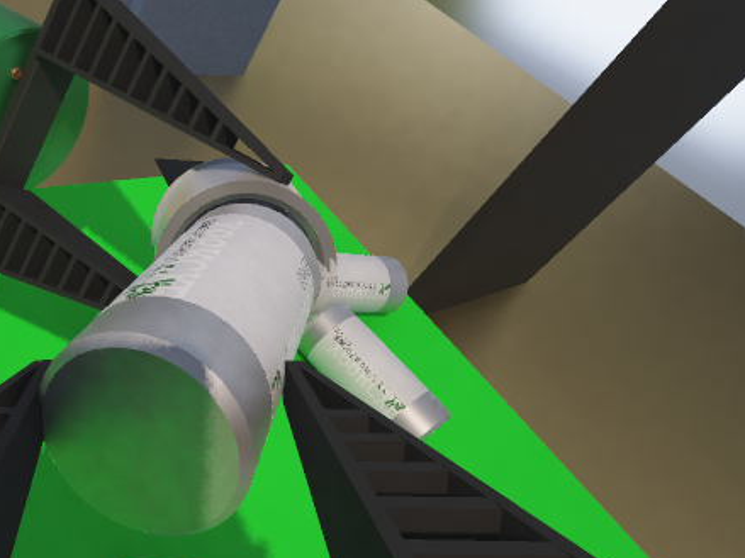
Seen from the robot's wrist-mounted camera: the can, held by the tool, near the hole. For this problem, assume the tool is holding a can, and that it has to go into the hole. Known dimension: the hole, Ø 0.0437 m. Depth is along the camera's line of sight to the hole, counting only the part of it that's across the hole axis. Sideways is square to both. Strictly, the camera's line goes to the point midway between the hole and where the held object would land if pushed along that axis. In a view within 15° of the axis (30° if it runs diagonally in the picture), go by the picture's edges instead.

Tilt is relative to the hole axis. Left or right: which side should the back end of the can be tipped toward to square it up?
Right
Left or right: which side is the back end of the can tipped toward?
Left
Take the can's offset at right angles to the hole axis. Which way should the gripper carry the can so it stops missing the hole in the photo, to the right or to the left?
It should carry it to the left.
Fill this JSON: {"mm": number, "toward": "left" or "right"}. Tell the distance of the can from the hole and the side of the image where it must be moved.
{"mm": 1.1, "toward": "left"}
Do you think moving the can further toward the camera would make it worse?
Yes
